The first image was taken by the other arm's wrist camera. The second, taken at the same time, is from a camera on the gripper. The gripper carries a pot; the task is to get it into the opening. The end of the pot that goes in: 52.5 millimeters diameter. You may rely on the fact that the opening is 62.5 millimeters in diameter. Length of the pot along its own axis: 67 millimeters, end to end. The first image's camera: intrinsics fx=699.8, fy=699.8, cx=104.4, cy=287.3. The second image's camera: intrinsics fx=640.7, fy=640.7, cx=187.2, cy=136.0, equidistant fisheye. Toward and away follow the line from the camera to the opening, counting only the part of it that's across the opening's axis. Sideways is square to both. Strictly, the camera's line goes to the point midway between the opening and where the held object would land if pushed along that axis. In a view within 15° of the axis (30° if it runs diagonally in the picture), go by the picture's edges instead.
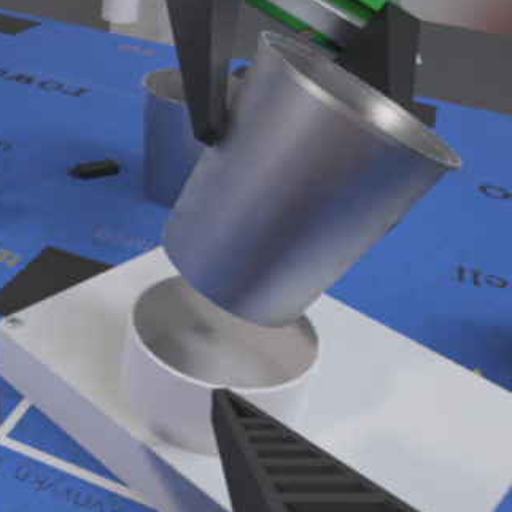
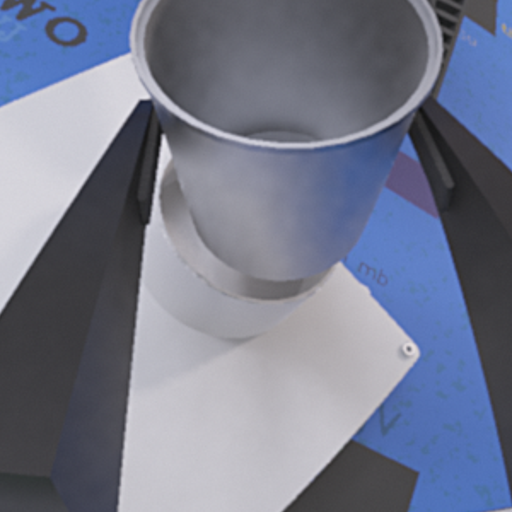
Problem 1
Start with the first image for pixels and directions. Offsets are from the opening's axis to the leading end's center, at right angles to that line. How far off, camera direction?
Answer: 6.2 mm too far from the camera.

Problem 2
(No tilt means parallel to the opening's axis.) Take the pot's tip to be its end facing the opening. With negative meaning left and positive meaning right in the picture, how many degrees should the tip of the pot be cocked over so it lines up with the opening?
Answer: 22°

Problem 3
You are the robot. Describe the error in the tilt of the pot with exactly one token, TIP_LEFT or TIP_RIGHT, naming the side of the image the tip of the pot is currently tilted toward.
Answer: TIP_LEFT

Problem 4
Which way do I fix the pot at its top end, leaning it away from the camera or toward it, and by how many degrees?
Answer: Toward the camera, 7°

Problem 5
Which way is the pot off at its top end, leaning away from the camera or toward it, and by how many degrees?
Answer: Away from the camera, 7°
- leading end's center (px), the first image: [229, 271]
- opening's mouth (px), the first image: [225, 325]
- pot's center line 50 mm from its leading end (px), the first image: [322, 146]
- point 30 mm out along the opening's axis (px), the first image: [242, 249]
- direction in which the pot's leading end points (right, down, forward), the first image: [-0.47, 0.73, 0.50]
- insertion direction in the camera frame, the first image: [-0.09, 0.82, 0.56]
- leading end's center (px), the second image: [279, 199]
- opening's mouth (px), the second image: [253, 210]
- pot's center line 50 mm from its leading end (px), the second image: [285, 80]
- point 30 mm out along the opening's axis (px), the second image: [294, 156]
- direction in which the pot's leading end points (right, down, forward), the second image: [0.09, 0.63, 0.77]
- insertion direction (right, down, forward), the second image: [-0.30, 0.60, 0.74]
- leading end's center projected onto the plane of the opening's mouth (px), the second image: [256, 228]
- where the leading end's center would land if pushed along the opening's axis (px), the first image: [219, 313]
